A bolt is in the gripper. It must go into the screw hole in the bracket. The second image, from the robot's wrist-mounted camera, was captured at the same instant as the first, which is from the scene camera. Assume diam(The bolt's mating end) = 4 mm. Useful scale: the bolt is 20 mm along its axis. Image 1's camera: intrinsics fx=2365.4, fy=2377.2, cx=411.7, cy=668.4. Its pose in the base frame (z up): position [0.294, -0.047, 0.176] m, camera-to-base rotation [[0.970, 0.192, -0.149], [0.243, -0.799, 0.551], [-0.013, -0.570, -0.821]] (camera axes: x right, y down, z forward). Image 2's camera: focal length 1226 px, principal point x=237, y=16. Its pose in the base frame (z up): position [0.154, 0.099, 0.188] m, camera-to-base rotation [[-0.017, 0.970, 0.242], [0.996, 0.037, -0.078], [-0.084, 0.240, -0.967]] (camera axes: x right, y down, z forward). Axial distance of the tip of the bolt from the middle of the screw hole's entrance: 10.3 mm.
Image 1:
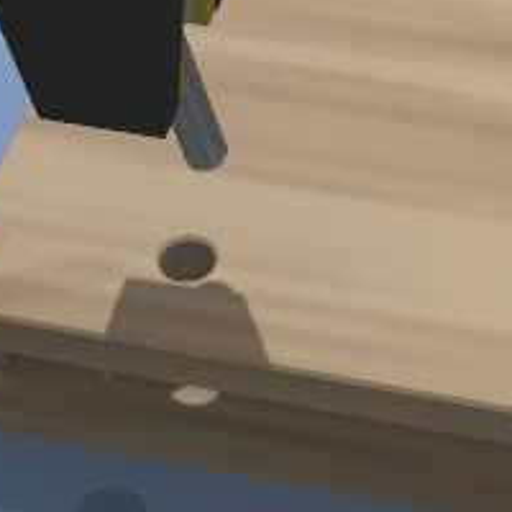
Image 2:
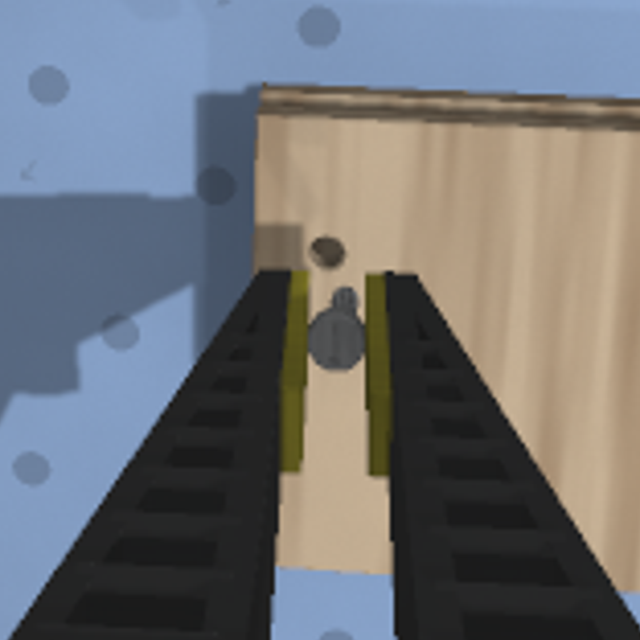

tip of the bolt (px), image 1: x=207, y=156
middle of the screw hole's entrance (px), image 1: x=186, y=258
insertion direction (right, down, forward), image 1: [0.01, 0.57, 0.82]
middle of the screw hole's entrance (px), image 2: x=325, y=254
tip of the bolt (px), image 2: x=345, y=298
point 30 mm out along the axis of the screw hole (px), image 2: x=322, y=354
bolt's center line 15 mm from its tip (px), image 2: x=338, y=330
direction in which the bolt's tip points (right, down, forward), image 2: [0.15, -0.05, 0.99]
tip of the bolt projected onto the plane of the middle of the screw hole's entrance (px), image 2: x=345, y=267
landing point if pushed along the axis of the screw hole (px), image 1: x=216, y=239

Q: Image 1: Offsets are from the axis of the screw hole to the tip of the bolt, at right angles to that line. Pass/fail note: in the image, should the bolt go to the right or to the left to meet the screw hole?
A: To the left

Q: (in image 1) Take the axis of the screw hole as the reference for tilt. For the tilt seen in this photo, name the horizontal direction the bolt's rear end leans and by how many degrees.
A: Left, 11.4°

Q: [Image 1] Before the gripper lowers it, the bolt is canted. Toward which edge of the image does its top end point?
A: Left

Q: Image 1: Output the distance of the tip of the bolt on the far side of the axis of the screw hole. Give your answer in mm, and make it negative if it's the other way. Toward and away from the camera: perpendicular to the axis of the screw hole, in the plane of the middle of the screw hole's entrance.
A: +2

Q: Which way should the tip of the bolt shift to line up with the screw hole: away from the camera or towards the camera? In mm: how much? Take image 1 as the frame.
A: 2 mm towards

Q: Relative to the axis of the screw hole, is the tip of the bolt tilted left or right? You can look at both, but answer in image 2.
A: right
